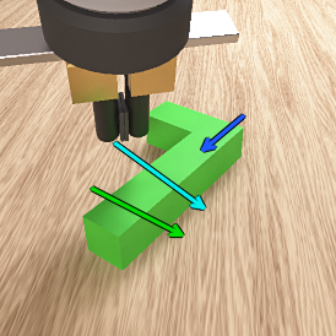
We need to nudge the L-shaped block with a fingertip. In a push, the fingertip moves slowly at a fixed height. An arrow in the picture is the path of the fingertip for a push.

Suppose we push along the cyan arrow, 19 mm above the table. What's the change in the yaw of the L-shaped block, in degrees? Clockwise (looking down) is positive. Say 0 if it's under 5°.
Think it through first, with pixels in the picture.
The push goes from (115, 143) to (203, 207).
In the picture, it goes mostly right.
The center of mass is at (175, 167). Projected to the push's height, it's at (175, 160).
The push's line passes below the center of mass.
Pushing right, below the center of mass, turns it counterclockwise.
Answer: -37
